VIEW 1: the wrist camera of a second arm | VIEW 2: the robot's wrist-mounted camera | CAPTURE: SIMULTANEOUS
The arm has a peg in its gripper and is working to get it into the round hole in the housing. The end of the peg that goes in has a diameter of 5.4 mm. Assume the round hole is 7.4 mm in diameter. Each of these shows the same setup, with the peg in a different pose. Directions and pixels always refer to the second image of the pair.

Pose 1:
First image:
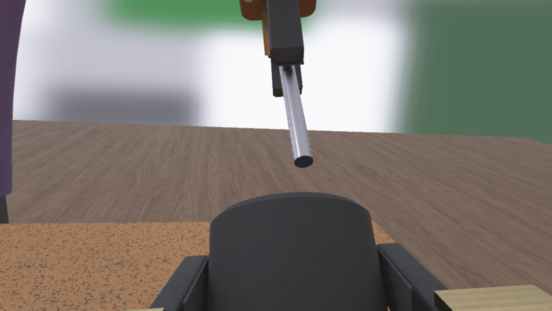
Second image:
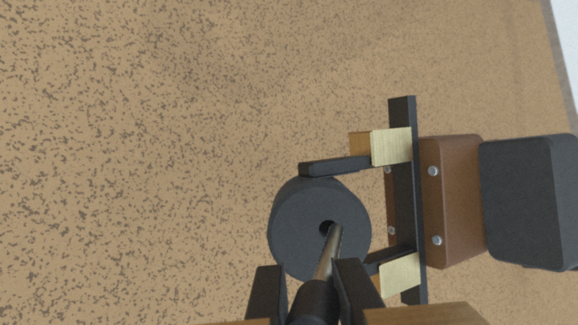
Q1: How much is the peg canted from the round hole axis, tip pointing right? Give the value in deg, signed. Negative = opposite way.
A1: 11
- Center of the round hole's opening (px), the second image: [328, 229]
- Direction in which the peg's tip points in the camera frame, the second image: [0.21, -0.13, 0.97]

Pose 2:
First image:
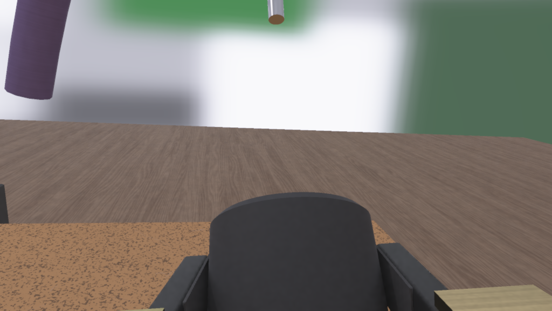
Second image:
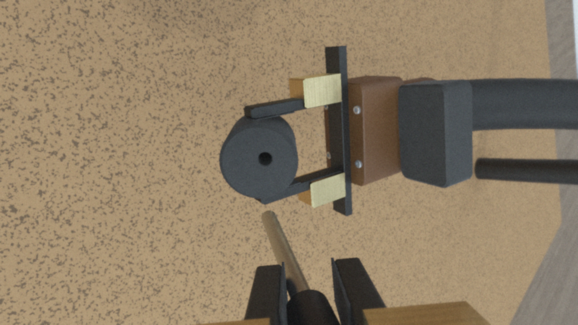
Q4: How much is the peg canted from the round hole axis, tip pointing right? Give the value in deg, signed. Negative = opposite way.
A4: -11
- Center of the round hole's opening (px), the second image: [265, 159]
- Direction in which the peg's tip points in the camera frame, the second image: [-0.21, -0.26, 0.94]

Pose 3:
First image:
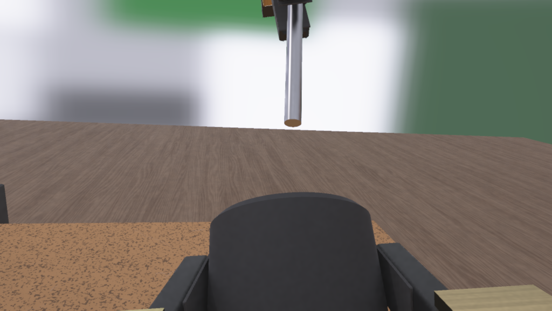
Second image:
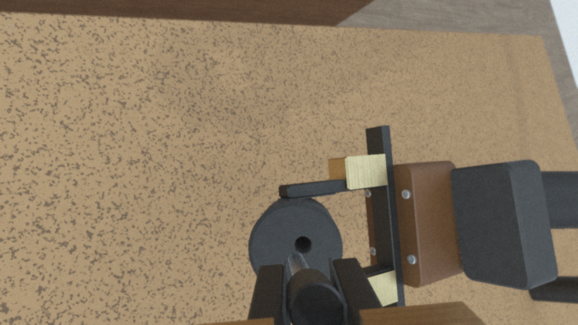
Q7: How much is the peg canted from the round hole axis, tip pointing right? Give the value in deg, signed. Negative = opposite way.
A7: -5
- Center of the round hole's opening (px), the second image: [303, 244]
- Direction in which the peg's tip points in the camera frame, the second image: [-0.04, 0.12, 0.99]

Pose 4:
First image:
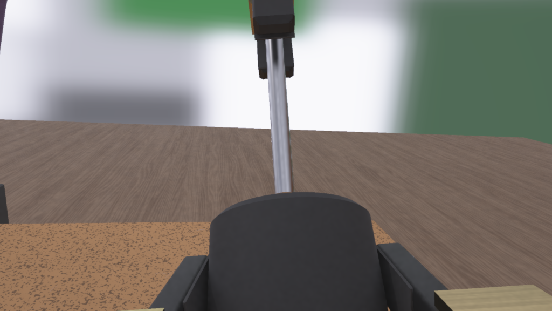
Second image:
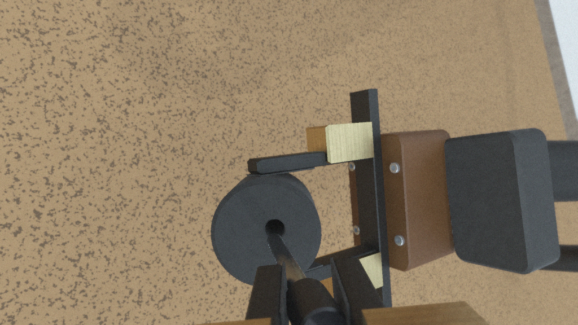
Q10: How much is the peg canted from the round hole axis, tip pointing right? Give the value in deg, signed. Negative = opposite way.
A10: -10
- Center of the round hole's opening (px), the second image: [274, 229]
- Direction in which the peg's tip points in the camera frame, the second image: [-0.17, -0.05, 0.98]

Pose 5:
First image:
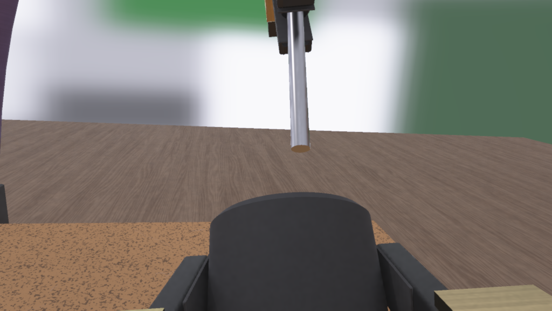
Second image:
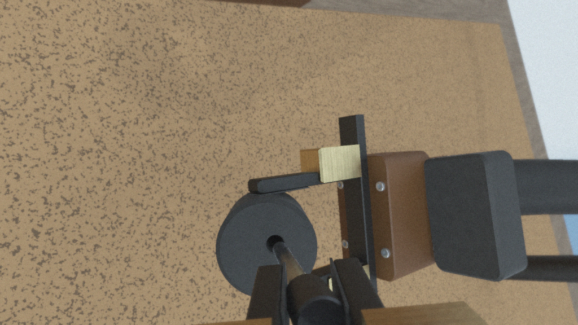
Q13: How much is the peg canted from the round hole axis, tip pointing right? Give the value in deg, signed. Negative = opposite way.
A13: -5
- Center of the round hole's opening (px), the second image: [275, 244]
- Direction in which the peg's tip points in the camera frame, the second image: [-0.13, 0.03, 0.99]

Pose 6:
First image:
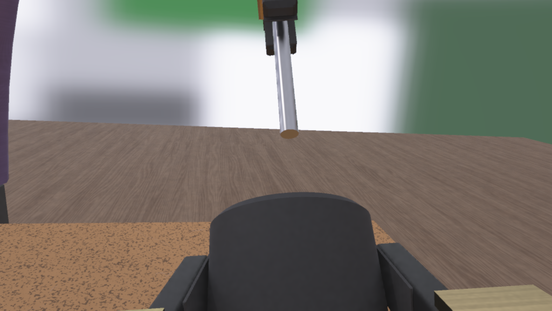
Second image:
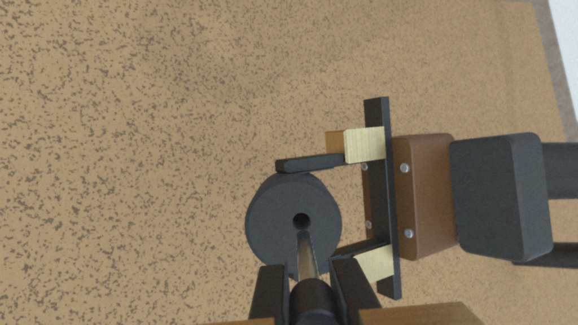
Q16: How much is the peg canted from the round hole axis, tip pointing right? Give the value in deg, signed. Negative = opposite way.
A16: 0
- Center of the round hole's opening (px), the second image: [301, 221]
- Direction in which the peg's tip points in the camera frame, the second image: [0.01, -0.07, 1.00]
